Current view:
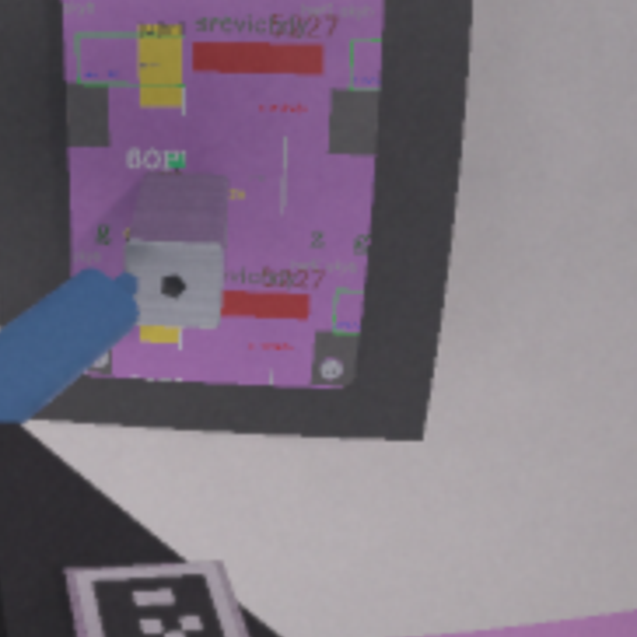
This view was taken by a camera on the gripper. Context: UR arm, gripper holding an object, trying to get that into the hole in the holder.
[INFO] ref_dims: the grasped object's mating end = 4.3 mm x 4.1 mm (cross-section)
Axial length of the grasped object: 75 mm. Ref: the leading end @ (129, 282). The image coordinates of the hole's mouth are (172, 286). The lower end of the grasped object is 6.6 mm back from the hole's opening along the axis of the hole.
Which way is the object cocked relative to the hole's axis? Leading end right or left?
right
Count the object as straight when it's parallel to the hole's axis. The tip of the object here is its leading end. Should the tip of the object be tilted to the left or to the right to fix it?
The tip should be tilted to the left.
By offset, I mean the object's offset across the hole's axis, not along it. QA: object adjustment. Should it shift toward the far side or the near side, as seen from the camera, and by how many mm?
Far side, 3 mm
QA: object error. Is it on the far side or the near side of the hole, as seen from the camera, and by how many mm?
Near side, 3 mm
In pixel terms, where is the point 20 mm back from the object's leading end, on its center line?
(69, 330)
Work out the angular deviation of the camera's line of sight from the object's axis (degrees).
37
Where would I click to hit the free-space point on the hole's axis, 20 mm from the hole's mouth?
(162, 344)
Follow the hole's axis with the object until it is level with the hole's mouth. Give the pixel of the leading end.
(133, 265)
